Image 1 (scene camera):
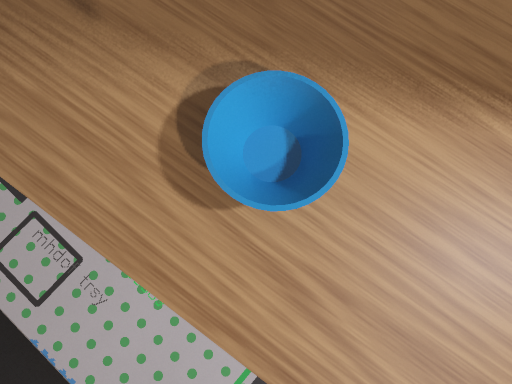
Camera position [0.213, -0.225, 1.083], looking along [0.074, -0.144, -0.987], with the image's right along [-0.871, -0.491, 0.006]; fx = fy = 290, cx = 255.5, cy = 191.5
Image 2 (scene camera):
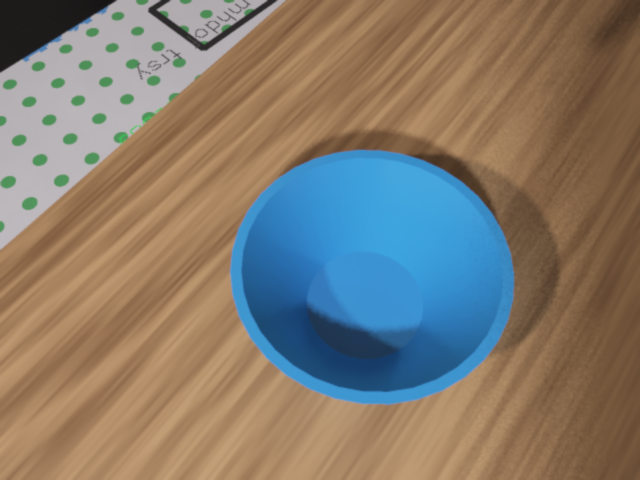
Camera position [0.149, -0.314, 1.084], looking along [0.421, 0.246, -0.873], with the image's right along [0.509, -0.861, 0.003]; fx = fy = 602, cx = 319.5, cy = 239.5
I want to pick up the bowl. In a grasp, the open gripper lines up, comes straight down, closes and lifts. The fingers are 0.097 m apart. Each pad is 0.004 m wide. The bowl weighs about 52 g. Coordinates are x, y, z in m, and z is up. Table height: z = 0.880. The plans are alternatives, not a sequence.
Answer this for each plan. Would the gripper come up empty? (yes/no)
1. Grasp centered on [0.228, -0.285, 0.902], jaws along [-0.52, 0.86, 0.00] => no
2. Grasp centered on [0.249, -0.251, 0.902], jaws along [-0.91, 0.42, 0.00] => yes
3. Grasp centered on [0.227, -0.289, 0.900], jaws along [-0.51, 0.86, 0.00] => no
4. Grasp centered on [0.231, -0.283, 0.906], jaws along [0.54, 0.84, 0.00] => no
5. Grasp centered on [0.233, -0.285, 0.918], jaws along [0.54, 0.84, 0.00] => yes
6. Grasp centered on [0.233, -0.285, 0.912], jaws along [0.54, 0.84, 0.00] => no
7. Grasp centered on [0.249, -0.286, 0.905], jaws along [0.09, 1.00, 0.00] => no
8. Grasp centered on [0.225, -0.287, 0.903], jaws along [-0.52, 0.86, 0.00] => no
